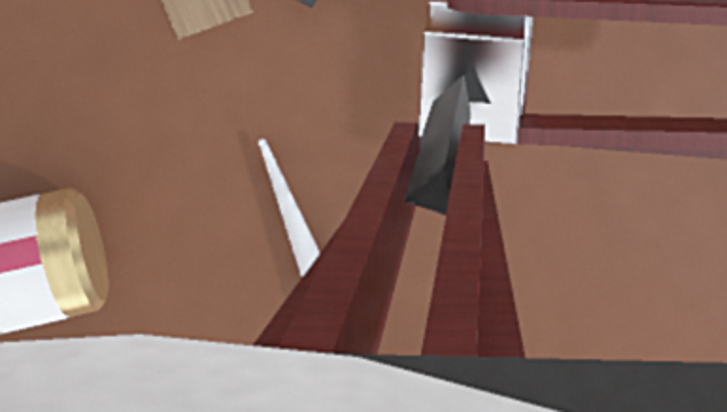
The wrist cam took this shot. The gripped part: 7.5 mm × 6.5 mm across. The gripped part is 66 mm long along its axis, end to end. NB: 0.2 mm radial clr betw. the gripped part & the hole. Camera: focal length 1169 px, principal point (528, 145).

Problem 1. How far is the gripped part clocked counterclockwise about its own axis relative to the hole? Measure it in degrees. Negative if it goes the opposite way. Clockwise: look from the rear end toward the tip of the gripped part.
-15

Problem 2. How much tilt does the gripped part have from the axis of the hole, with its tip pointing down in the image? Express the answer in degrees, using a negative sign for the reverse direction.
+2

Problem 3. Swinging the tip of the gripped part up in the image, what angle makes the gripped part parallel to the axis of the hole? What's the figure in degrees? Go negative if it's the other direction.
+2
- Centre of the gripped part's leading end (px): (455, 96)
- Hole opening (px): (470, 89)
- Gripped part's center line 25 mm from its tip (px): (449, 126)
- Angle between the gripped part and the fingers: 0 deg
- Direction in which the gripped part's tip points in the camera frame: [-0.02, -0.23, 0.97]

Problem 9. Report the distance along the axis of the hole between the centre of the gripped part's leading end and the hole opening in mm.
Hard to tell from nearly end-on: about 0 to 14 mm. A side view would settle it.
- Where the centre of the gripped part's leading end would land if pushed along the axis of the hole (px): (456, 95)
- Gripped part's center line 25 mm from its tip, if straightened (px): (446, 130)
